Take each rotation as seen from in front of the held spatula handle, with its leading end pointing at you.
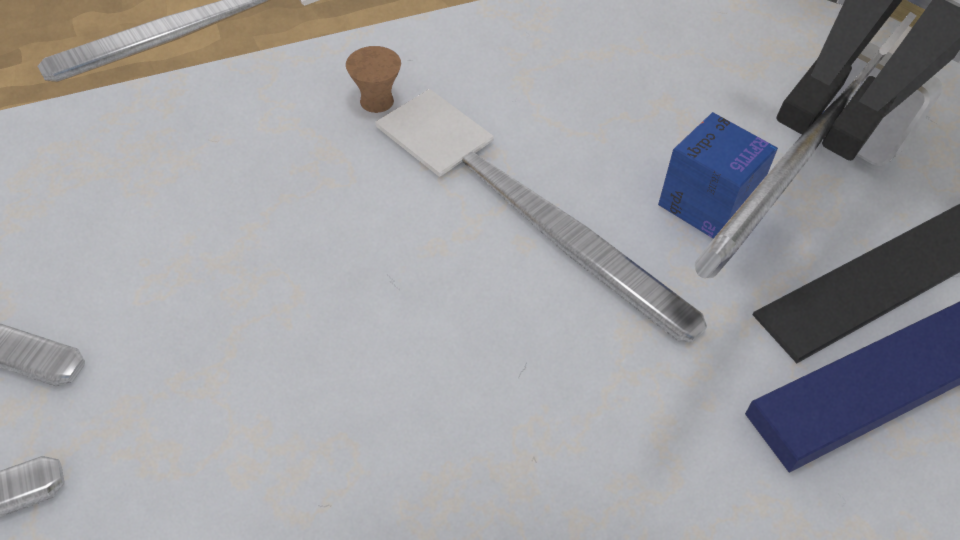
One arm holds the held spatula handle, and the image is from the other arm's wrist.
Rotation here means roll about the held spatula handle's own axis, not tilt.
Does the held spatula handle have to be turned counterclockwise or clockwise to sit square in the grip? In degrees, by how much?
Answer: counterclockwise, 8°
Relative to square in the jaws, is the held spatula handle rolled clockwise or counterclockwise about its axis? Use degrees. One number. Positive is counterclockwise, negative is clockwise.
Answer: -8
